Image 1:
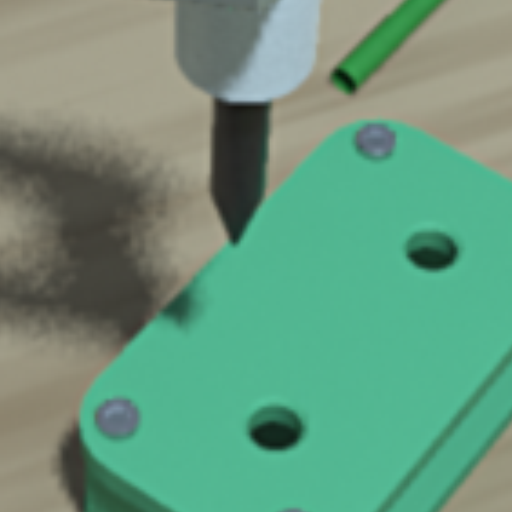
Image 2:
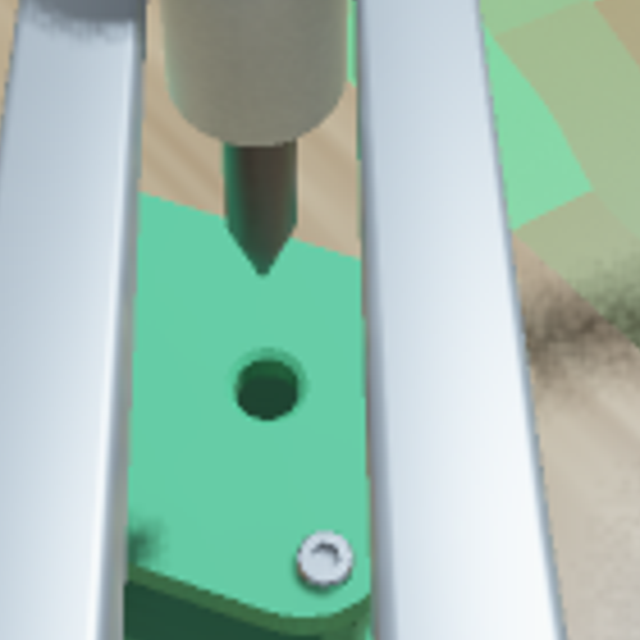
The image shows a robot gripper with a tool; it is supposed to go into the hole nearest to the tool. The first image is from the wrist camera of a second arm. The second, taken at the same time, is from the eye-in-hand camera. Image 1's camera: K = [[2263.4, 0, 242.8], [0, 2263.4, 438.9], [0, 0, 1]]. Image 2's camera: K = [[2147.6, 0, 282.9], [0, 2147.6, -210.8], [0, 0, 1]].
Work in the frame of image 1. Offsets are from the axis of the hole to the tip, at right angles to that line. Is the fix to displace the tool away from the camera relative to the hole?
No
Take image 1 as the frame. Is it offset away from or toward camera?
Away
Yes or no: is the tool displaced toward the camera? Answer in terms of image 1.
No
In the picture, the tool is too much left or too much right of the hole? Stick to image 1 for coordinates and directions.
Too much left
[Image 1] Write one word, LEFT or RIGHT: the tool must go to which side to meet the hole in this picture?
RIGHT
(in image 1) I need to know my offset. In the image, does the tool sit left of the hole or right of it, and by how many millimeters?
Left of it, 6 mm
